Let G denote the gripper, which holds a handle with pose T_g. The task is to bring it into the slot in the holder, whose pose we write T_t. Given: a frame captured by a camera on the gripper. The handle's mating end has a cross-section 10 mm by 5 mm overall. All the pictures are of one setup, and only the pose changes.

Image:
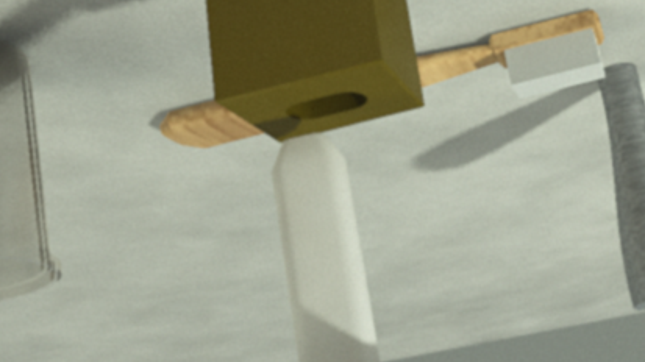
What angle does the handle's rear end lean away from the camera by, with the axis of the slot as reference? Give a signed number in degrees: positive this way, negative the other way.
+2
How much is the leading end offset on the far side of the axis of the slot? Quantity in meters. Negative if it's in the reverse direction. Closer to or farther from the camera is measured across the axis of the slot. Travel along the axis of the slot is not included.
+0.001
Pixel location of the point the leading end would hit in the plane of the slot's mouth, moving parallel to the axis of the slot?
(301, 112)
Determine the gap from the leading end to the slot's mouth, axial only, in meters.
0.004 m

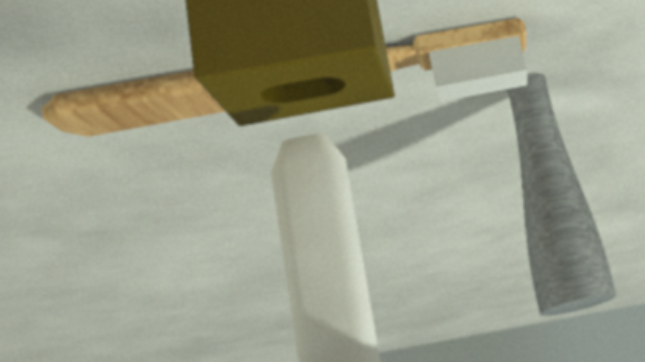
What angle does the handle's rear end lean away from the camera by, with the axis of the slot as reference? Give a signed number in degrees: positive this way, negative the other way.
+1
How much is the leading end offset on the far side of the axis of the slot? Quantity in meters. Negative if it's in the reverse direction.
+0.002
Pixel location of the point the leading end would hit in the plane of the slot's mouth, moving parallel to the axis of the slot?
(298, 97)
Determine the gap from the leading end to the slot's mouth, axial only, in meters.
0.006 m

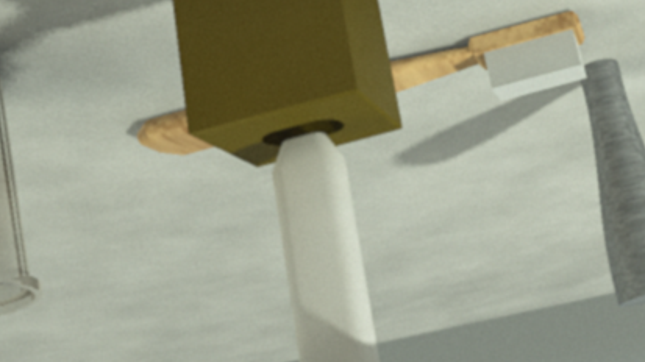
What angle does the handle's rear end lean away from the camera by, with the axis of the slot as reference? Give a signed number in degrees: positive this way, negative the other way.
0
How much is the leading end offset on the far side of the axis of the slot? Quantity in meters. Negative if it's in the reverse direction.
0.000
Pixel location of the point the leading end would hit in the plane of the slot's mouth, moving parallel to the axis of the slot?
(303, 132)
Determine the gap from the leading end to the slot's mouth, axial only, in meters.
0.001 m

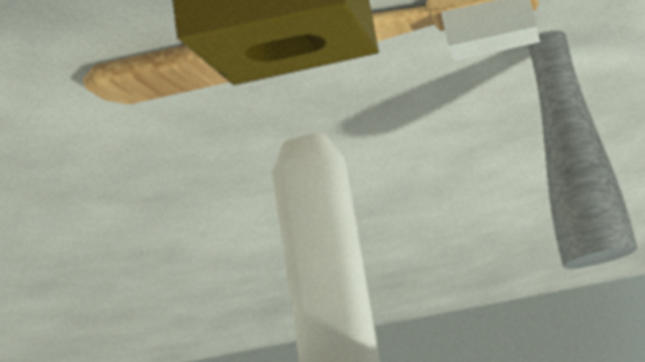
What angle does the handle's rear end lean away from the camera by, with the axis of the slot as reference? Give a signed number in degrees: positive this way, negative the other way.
0
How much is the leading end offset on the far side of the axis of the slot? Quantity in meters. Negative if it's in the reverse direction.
-0.002
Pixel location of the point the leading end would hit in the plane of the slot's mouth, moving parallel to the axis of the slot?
(289, 43)
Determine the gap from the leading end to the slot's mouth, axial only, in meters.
0.015 m

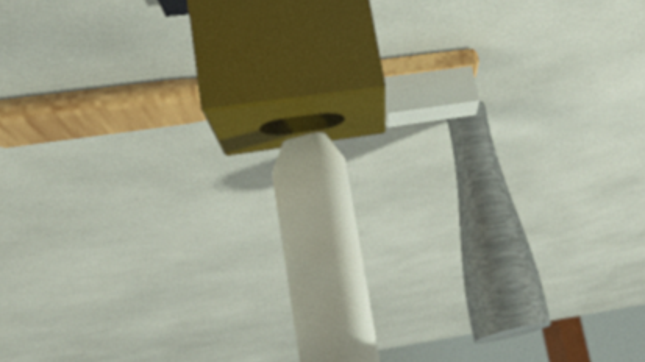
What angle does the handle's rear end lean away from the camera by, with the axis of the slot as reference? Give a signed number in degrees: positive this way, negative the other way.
0
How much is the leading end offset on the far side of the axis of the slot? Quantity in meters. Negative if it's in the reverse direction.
0.000
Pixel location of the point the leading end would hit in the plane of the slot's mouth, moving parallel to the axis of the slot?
(302, 125)
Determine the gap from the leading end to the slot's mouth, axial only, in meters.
0.002 m

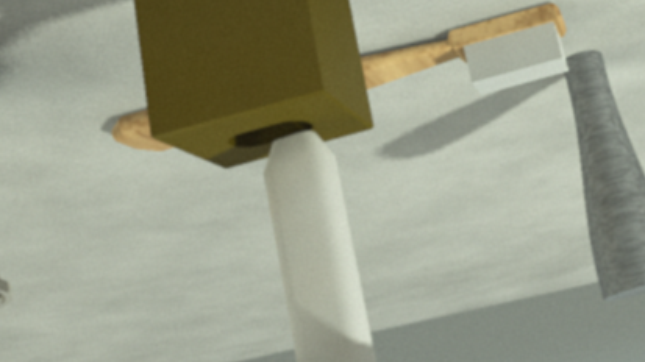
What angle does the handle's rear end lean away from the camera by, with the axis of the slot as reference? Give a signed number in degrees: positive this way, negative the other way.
+1
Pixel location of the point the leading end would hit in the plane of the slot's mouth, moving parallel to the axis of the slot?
(293, 130)
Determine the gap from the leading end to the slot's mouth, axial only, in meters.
0.001 m

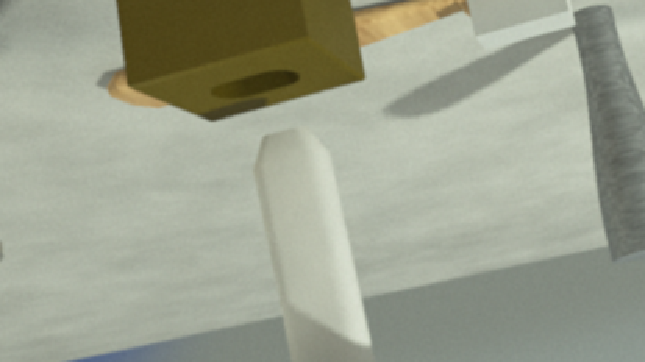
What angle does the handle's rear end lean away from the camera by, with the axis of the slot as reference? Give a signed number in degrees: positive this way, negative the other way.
+6
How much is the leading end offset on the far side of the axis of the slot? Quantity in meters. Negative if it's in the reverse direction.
+0.002
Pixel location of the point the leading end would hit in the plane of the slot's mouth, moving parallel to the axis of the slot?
(278, 88)
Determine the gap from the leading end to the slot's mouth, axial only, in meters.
0.006 m

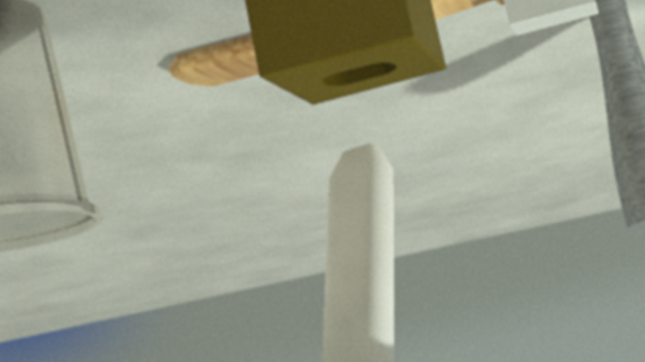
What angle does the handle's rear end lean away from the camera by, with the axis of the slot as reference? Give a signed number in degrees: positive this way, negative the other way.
-15
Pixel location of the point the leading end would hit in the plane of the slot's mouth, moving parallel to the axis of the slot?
(345, 77)
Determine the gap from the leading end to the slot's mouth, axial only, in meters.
0.012 m
